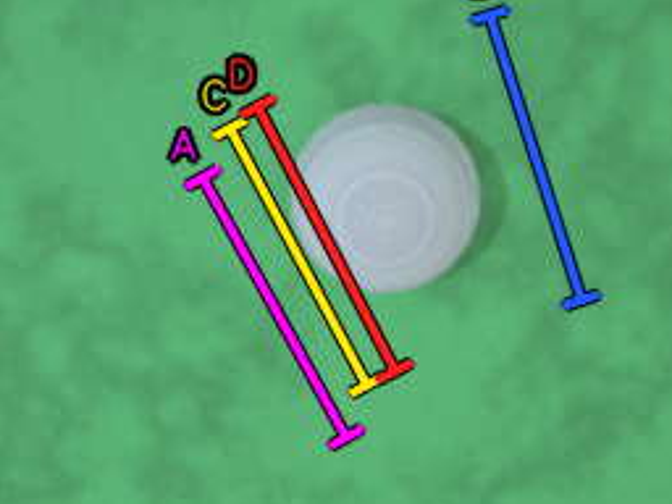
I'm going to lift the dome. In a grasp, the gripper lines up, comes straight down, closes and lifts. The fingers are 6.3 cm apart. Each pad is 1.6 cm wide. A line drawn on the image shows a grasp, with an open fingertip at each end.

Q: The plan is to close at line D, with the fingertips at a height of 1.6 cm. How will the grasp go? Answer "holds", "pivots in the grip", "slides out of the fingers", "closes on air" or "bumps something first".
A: slides out of the fingers
